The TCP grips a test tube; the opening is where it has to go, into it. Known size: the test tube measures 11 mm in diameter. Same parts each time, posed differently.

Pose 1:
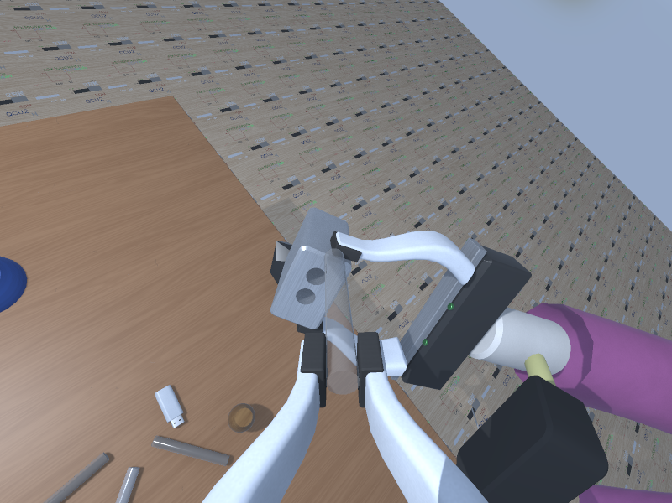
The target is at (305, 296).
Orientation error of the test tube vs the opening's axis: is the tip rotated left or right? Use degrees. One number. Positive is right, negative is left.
-2

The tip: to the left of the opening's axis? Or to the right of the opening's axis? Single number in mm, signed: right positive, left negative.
+14

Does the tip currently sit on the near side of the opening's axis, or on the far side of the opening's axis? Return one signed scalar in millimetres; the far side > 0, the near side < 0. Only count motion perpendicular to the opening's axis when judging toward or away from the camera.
-30

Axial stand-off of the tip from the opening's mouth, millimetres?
0 mm

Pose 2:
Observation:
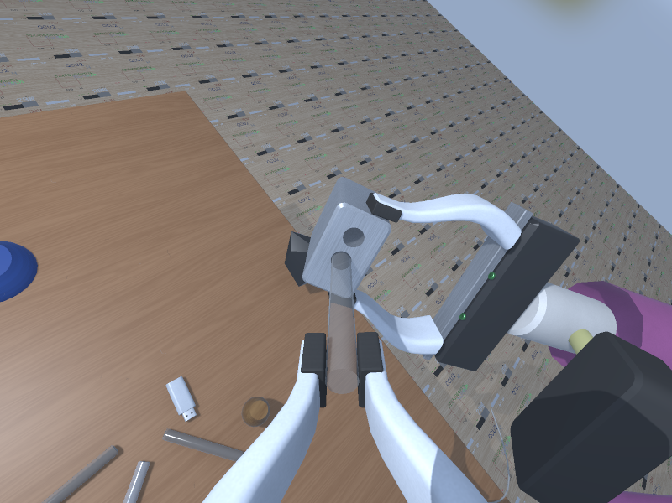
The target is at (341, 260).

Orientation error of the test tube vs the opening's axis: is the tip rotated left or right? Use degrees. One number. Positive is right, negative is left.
0

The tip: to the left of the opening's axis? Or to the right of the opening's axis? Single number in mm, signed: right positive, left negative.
0

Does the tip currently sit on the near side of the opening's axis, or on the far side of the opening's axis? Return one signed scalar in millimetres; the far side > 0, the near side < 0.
0

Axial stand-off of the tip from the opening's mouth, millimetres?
0 mm

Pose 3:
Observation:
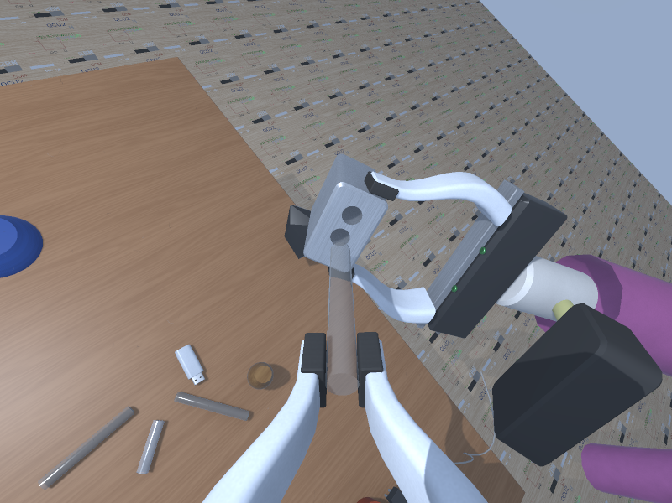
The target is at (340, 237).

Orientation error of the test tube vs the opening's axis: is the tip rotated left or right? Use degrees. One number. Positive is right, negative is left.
0

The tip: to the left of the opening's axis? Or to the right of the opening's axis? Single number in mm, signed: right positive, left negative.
0

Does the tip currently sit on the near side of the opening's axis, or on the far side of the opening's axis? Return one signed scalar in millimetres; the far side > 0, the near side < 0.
0

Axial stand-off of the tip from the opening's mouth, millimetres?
15 mm

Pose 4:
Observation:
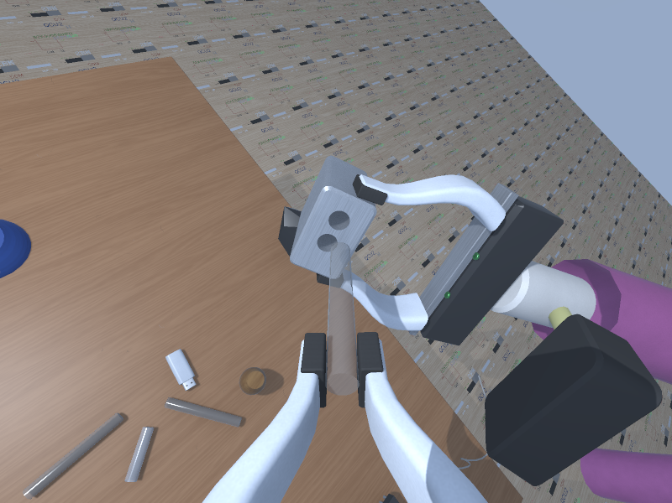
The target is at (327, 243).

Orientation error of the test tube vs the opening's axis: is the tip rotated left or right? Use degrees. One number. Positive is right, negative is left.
0

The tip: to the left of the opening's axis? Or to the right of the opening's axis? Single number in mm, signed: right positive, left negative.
+8

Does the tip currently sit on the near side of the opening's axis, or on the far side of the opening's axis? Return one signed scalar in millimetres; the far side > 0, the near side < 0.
0

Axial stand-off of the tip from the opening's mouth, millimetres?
7 mm

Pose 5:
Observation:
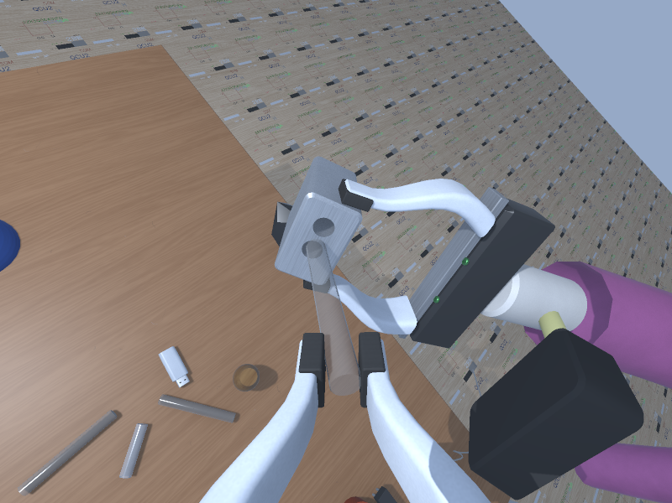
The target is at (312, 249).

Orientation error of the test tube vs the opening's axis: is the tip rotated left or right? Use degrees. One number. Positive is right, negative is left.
-10

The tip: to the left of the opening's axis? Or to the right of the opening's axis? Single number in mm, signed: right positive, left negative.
+2

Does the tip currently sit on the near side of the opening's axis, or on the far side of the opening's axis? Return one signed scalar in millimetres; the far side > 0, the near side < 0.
-4

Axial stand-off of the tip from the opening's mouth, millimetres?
2 mm

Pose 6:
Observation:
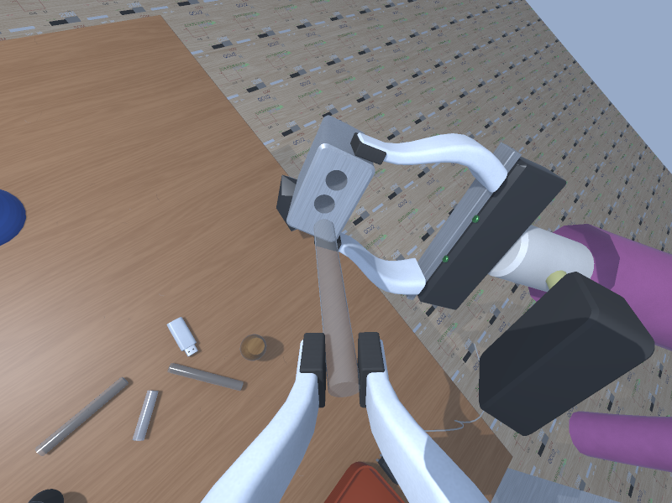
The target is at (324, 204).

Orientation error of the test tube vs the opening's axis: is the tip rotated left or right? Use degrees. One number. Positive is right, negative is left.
-7

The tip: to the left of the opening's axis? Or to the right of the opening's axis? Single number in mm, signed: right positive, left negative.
+1

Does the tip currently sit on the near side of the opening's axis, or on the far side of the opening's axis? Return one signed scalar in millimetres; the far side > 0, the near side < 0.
+4

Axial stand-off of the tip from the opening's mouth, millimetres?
18 mm

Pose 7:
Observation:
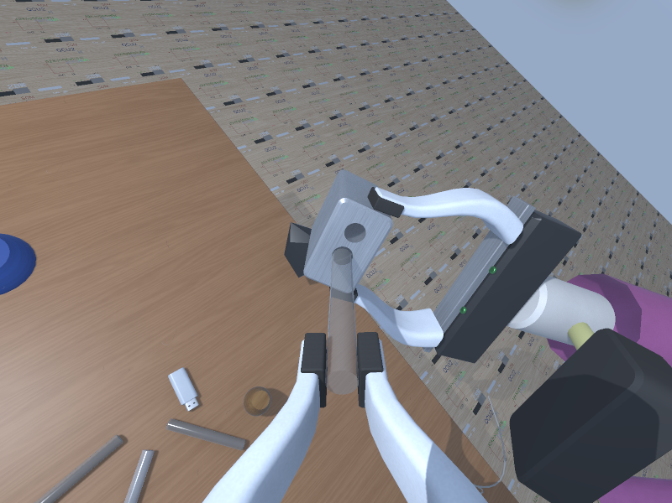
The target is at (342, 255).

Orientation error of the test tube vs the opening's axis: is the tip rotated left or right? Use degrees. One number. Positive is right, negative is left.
+1

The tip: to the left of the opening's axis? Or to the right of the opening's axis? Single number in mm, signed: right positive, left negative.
0

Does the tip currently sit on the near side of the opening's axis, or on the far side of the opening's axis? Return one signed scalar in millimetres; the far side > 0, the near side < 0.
0

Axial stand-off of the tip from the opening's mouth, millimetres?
1 mm

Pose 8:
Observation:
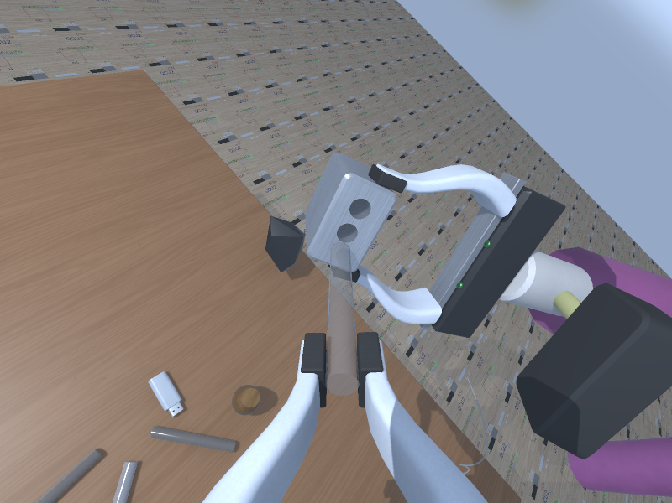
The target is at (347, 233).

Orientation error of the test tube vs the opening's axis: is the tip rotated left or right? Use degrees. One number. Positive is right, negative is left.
+7

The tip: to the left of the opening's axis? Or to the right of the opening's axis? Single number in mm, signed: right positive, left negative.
-7

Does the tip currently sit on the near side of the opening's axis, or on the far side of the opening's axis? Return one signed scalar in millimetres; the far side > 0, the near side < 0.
+6

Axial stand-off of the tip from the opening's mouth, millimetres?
5 mm
